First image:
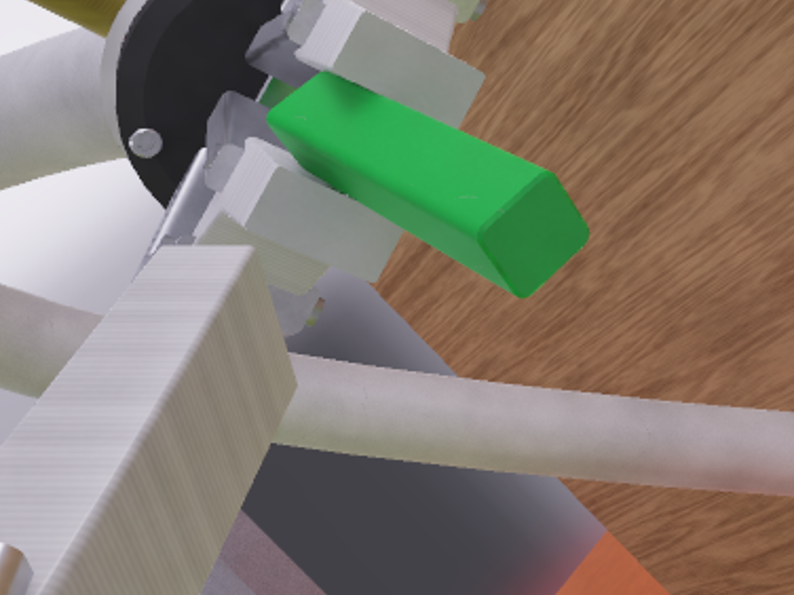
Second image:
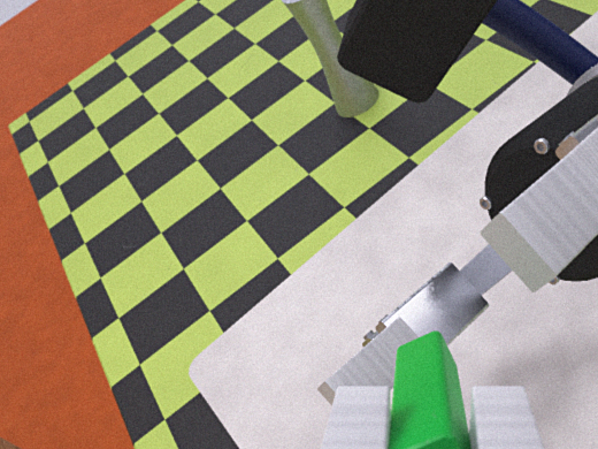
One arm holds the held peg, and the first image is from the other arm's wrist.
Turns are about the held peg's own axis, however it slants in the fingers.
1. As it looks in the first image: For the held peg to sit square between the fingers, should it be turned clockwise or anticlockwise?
anticlockwise
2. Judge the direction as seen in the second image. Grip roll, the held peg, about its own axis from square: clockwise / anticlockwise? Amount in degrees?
anticlockwise, 25 degrees
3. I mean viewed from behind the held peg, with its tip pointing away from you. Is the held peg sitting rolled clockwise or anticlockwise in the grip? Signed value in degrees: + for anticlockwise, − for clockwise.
25
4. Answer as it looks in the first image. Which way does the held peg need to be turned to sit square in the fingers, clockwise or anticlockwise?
anticlockwise
